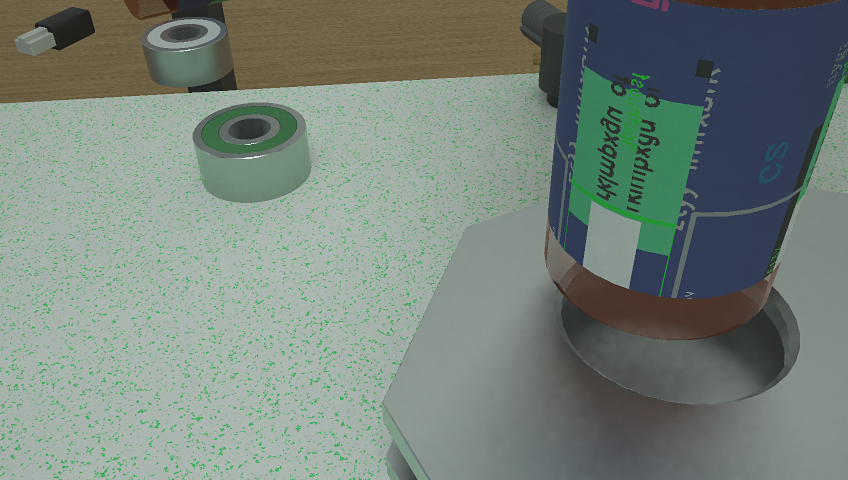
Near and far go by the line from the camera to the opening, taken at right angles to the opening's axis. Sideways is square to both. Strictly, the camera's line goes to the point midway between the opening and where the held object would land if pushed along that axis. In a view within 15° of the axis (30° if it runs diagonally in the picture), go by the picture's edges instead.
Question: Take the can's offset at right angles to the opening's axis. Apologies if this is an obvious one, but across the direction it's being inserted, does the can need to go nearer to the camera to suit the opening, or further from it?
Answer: nearer
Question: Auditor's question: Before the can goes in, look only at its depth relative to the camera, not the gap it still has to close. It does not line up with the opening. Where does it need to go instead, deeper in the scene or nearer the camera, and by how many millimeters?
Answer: Nearer the camera, 4.2 mm
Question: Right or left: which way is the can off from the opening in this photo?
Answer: It's off to the left.
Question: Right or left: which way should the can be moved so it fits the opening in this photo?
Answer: right
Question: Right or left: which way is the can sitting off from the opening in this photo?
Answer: left
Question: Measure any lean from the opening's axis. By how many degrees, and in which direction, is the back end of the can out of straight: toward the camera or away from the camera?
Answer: 2.9°, toward the camera
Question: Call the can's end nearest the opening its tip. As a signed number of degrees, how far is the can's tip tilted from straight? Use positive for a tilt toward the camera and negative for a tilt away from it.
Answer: -2.9°
